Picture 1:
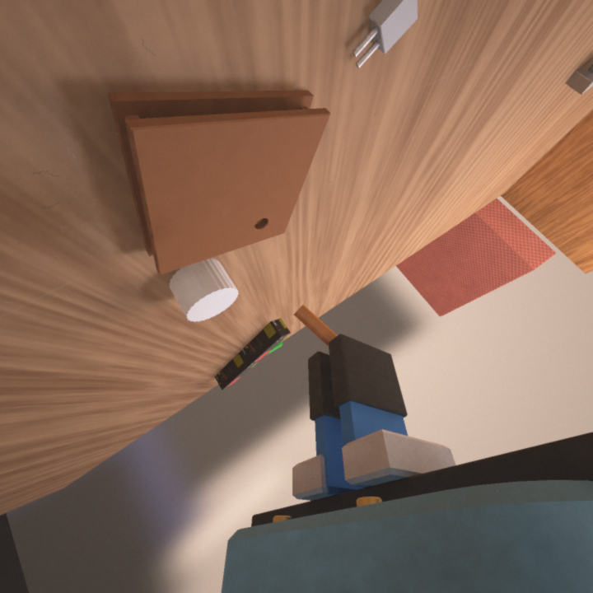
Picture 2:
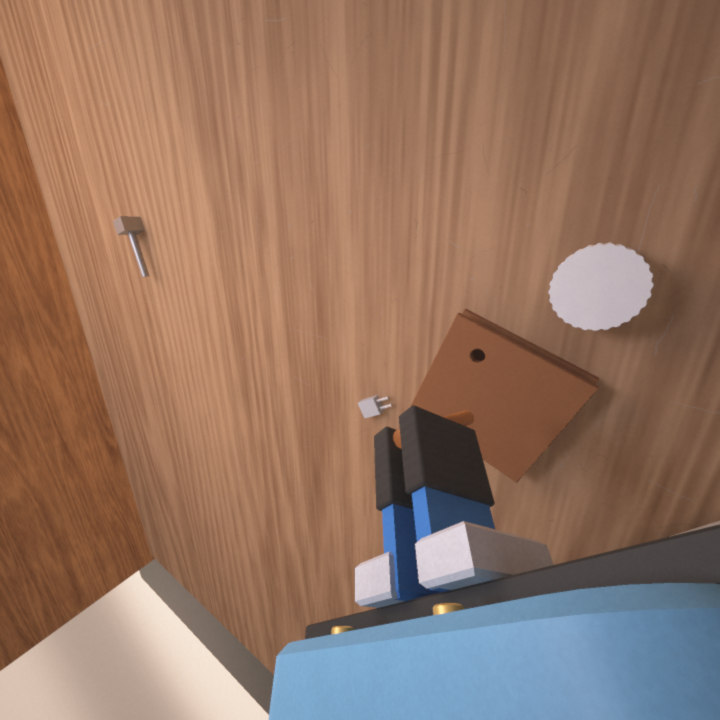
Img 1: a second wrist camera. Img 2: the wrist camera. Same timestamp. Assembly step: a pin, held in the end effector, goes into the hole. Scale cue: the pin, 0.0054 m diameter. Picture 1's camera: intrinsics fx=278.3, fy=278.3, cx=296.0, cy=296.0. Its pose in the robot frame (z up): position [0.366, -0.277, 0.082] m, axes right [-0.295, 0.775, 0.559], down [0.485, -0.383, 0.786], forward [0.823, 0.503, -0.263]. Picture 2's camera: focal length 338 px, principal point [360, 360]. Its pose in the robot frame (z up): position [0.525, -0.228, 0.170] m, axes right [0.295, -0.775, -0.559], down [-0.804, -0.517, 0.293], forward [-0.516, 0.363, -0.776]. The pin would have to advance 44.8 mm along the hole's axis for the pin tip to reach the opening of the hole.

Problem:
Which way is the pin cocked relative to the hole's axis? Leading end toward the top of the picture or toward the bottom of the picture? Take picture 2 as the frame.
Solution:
down

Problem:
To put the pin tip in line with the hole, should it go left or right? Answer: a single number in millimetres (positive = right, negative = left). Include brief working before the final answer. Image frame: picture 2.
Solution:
Leading end at [467, 417], hole at [477, 356]
Gap along the axis ≈ 44.8 mm
Pushed straight in, it lands at [497, 376]
Its miss has a component of 22.5 px right
Scale that way ≈ 2.23 px/mm
Offset = 22.5 / 2.23 = 10.1 mm
Answer: -10.1

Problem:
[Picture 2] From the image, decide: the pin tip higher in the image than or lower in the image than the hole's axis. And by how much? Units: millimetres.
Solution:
lower, 8.2 mm

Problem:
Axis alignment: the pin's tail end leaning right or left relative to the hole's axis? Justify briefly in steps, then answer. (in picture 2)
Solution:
Leading end at [467, 417]
30 mm back along its center line: [415, 434]
If it were straight, that would be at [435, 461]
The difference has a component of 24.7 px left
At about 3.31 px/mm, that's 24.7 / 3.31 = 7.5 mm
Its tail end leans asin(7.5 / 30) = 14° that way, so its leading end points right
Answer: left
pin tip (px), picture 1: [298, 309]
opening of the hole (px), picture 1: [261, 224]
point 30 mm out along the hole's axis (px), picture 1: [298, 274]
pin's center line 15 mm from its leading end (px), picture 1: [327, 336]
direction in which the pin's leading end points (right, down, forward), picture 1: [-0.74, -0.67, 0.03]
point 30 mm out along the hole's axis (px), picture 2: [456, 377]
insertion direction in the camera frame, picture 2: [0.56, -0.29, 0.78]
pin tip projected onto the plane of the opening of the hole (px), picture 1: [238, 224]

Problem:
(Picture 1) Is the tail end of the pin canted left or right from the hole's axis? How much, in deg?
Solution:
right, 12°

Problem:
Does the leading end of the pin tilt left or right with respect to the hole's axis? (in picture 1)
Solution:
left

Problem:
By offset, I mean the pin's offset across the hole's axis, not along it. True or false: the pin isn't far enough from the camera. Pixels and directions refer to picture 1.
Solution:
True

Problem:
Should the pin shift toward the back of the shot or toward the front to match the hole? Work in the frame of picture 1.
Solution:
Toward the back
